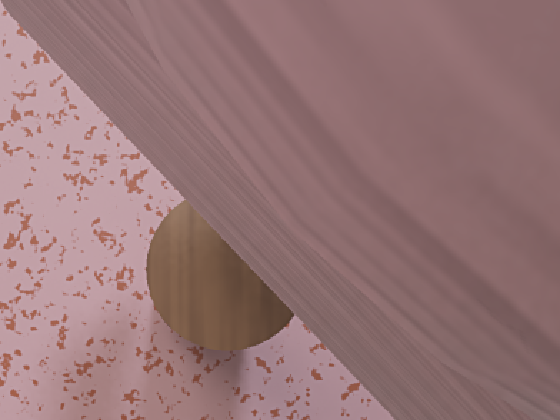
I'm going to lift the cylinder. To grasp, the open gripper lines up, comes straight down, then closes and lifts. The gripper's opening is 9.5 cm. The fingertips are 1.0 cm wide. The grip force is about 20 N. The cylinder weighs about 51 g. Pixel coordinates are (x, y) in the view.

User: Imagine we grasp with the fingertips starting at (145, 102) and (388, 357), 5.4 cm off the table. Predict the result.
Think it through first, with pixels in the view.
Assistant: Way in: clear.
The fingers overlap it by 4.3 cm from their tips.
They meet a corner or a slope.
That's too steep for friction to hold.
Answer: It slips out as the fingers close.
